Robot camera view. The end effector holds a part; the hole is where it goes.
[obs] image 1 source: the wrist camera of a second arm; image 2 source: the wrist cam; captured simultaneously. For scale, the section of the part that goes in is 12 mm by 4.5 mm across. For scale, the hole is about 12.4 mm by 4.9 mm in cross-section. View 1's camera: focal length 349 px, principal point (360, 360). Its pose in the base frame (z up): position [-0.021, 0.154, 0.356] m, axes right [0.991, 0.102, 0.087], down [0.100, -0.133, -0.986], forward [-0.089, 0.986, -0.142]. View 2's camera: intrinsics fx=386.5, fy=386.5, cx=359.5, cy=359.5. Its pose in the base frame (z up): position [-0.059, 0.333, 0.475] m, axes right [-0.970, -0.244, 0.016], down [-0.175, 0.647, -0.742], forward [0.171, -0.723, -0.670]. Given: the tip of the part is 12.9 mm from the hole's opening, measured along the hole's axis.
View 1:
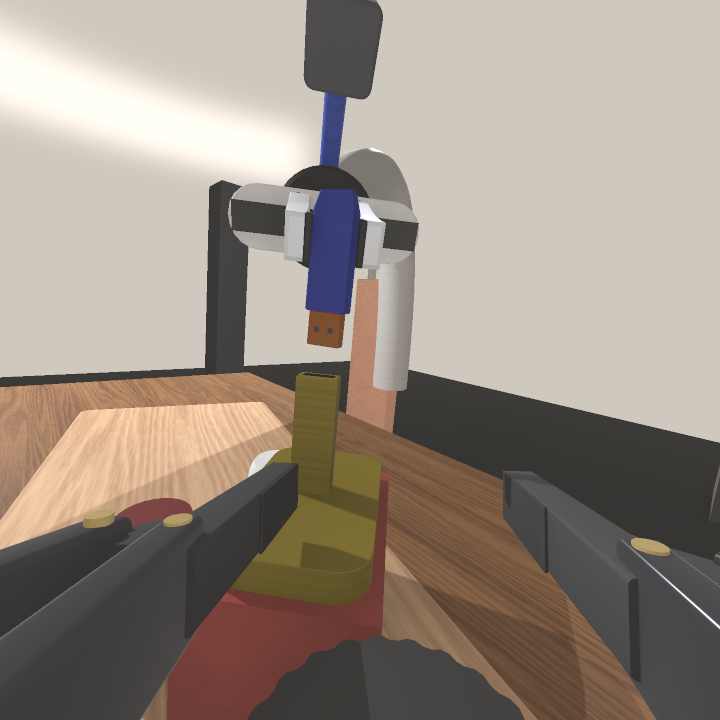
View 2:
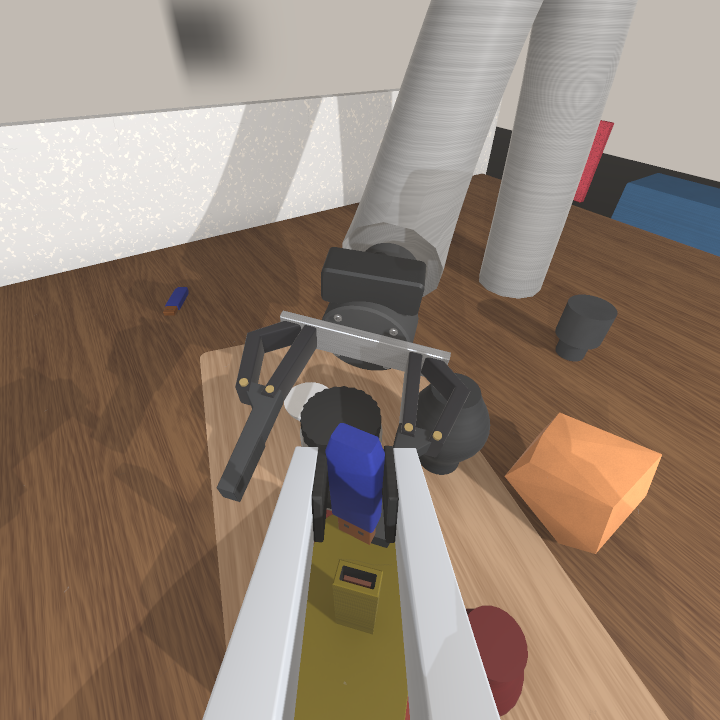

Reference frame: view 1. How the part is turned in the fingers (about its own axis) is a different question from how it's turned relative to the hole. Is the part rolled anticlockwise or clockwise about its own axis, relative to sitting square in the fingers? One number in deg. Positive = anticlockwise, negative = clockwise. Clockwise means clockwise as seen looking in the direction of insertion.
-27

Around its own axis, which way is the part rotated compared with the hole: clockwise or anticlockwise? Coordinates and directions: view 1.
Clockwise

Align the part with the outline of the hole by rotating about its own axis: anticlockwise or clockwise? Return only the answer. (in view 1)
Anticlockwise

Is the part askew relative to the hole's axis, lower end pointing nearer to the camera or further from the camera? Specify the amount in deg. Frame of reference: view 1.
Further, 1 deg

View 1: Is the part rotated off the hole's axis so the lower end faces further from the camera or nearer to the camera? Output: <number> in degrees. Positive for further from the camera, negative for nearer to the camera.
1

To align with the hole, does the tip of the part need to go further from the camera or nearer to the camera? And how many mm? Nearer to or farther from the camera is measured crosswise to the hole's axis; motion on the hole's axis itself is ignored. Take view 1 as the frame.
Further, 10.0 mm

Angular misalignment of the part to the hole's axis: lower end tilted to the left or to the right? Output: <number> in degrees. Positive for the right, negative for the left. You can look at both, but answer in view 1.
-1

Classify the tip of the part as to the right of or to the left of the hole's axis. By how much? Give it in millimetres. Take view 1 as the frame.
Right, 1.1 mm

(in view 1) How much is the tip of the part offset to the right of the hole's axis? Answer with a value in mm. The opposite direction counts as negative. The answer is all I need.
1.1

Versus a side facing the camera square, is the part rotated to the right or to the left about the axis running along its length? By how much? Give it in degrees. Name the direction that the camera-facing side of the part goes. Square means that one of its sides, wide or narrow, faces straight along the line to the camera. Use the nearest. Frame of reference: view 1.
Left, 24 deg
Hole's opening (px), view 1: (319, 375)
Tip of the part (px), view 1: (324, 345)
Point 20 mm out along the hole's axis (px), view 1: (322, 324)
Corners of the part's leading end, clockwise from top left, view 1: (306, 343), (312, 342), (342, 347), (337, 348)
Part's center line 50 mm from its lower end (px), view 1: (338, 197)
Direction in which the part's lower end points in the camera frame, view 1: [-0.11, 0.98, 0.15]
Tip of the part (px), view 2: (356, 531)
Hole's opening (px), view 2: (358, 577)
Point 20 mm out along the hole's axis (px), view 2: (358, 553)
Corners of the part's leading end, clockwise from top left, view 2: (344, 518), (375, 533), (369, 545), (338, 529)
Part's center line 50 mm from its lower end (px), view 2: (354, 441)
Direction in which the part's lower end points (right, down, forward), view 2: [0.01, 0.75, 0.66]
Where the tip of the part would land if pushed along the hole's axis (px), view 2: (356, 547)
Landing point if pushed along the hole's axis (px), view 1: (321, 381)

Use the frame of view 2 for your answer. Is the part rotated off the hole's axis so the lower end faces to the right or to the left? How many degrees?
Right, 1 deg
